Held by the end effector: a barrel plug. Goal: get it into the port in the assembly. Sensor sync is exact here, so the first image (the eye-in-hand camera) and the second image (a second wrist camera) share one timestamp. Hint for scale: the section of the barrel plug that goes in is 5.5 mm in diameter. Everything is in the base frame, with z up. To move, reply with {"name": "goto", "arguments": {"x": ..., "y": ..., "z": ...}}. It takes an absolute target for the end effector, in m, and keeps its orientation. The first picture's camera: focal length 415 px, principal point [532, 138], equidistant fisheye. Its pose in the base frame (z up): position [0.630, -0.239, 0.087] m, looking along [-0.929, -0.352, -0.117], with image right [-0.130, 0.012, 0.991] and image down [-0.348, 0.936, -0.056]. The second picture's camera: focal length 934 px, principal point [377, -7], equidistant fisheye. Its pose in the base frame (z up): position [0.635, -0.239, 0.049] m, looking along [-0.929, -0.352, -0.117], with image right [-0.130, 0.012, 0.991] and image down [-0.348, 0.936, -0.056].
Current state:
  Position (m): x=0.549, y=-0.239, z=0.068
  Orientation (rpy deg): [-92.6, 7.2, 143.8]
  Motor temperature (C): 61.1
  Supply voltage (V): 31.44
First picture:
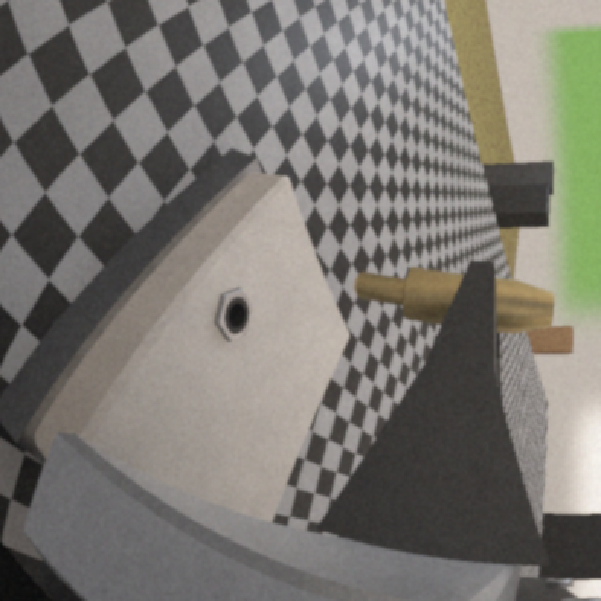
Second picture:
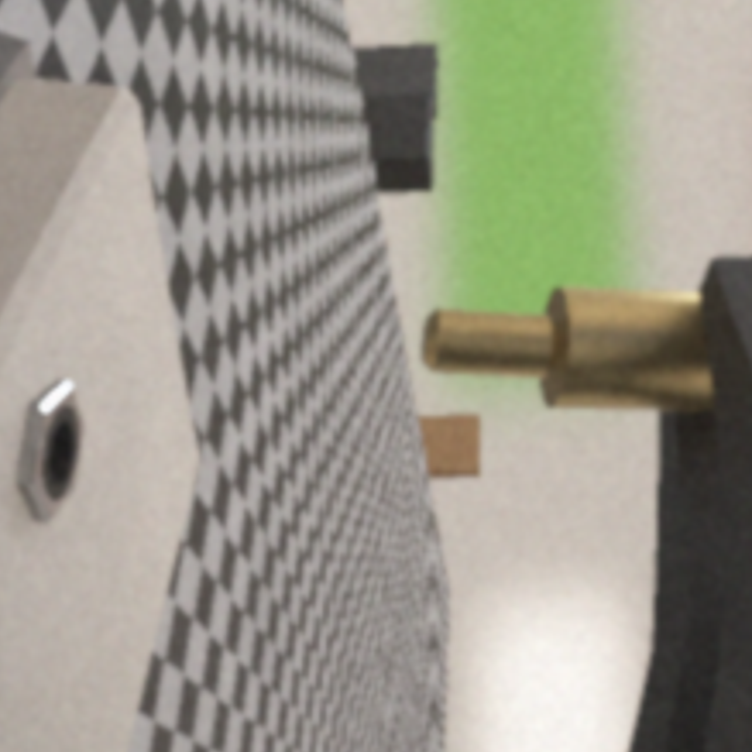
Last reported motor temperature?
61.1 C
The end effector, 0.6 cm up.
{"name": "goto", "arguments": {"x": 0.549, "y": -0.239, "z": 0.074}}
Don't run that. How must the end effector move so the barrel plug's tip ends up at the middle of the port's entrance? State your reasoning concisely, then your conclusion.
Now at x=0.549, y=-0.239, z=0.068
Move by x=0.004, y=0.011, z=-0.031
x: 0.549 + 0.004 = 0.553
y: -0.239 + 0.011 = -0.228
z: 0.068 - 0.031 = 0.037
Answer: {"name": "goto", "arguments": {"x": 0.553, "y": -0.228, "z": 0.037}}
